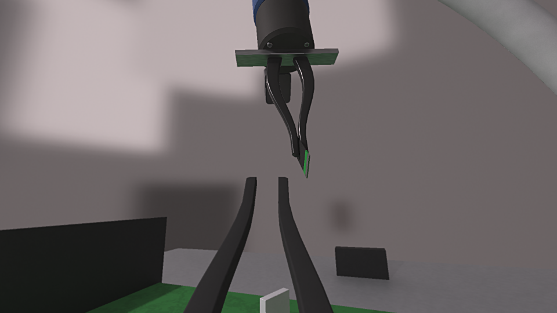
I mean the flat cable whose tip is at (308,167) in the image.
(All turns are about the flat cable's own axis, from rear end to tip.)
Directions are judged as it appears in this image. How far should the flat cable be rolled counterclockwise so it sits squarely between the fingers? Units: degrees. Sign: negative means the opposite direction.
4
